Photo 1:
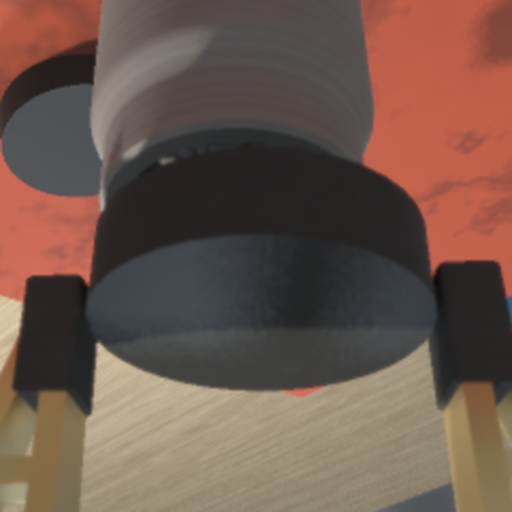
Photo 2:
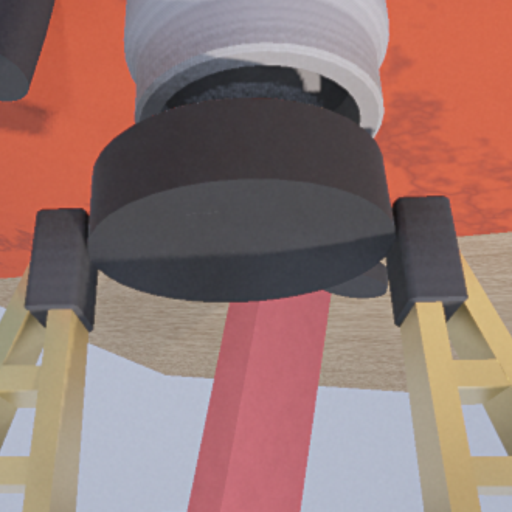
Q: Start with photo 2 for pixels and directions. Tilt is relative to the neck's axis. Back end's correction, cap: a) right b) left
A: b
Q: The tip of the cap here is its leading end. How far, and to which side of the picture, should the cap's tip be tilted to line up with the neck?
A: 2° to the right
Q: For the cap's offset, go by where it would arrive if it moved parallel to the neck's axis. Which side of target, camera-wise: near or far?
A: Far.
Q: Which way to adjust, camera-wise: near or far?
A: Near.
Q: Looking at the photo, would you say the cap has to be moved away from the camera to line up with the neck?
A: No
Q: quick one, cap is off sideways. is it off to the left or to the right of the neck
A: to the left
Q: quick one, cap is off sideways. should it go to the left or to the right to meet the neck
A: to the right
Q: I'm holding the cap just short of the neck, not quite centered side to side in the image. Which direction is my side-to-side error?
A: Leftward.
